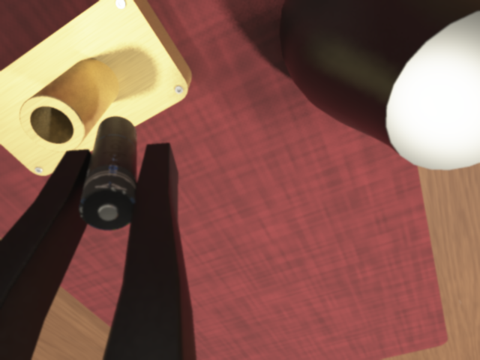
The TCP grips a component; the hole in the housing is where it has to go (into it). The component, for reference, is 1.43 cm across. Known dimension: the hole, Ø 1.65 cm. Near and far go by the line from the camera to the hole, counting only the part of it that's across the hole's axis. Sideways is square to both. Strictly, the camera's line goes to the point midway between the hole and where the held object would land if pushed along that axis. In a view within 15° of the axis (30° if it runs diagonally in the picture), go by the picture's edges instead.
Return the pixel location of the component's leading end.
(117, 133)
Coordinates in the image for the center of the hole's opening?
(52, 125)
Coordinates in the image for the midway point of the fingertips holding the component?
(124, 162)
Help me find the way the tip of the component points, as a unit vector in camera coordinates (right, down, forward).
[-0.25, -0.53, 0.81]
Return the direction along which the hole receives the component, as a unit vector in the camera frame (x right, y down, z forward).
[-0.02, -0.57, 0.82]
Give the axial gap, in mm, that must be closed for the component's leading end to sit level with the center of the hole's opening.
4.7 mm
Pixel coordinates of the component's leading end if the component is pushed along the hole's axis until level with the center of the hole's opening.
(120, 127)
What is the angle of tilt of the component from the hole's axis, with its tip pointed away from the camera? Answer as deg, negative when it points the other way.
11
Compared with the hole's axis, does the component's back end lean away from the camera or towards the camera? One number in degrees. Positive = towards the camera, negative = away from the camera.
11
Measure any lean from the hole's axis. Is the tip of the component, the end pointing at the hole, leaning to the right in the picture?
No
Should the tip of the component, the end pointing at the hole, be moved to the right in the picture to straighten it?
Yes
